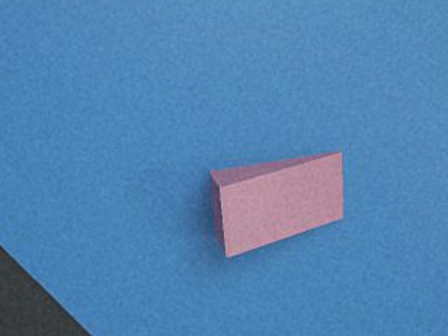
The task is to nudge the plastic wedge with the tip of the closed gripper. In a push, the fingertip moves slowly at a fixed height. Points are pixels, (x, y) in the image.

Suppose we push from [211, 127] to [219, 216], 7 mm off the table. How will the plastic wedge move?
It slides, and turns counterclockwise by about 45° (seen from above).

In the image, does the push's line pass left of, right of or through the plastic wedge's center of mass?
Left of it

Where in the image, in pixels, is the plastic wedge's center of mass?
[263, 202]

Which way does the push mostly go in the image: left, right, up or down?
down
